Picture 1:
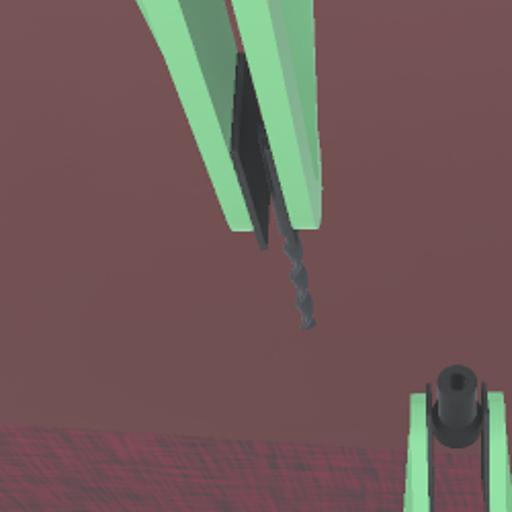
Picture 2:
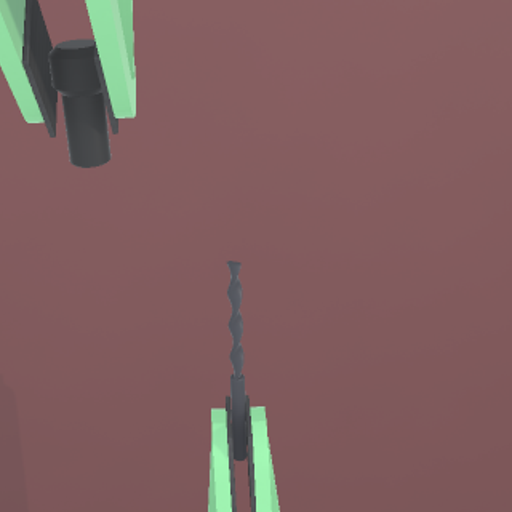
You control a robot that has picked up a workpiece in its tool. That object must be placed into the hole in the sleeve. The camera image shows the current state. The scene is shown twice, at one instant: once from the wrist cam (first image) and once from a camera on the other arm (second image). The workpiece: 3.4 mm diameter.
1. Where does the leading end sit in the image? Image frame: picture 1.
[308, 326]

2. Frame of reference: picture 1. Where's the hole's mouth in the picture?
[457, 381]

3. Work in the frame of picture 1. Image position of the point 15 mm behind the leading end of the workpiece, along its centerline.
[299, 281]

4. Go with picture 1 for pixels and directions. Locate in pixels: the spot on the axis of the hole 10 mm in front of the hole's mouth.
[457, 359]

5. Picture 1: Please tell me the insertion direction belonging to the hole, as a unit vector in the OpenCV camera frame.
[0.02, 0.44, 0.90]

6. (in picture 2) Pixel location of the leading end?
[233, 263]

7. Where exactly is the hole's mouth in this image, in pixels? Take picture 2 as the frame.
[90, 161]

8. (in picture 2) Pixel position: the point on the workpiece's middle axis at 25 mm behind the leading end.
[236, 358]

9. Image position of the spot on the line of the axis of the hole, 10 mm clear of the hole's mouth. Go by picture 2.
[96, 206]

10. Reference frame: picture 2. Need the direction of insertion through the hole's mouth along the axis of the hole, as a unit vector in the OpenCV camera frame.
[-0.06, -0.90, -0.43]

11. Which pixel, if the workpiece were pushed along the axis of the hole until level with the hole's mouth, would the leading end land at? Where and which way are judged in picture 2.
[229, 153]

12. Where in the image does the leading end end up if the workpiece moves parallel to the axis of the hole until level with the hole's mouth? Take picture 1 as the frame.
[322, 385]

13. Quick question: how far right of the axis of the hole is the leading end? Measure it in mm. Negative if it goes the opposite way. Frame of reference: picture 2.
+28.2

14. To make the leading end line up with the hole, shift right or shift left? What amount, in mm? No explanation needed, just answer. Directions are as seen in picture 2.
28.2 mm left

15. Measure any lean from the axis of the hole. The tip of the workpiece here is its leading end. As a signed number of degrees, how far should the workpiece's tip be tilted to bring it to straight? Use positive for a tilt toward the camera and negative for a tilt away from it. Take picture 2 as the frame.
-2.3°

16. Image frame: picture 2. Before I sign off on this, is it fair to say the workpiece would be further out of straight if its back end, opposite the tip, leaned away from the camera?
Yes

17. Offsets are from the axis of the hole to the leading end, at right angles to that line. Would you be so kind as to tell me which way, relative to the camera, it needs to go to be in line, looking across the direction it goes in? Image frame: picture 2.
Away from the camera

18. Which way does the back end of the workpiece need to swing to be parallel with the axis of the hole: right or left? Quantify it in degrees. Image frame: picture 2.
0.4 degrees right
